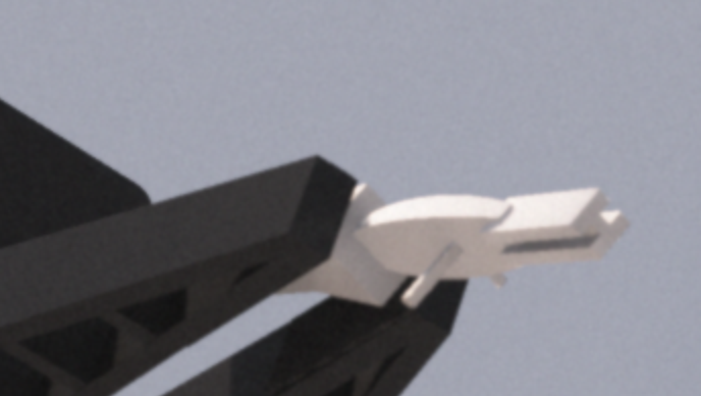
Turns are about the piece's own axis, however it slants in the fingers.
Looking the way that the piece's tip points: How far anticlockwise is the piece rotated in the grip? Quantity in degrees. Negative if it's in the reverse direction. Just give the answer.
14

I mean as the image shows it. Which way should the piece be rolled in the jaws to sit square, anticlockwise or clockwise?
anticlockwise

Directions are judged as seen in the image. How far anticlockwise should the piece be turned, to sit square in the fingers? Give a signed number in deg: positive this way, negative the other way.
14
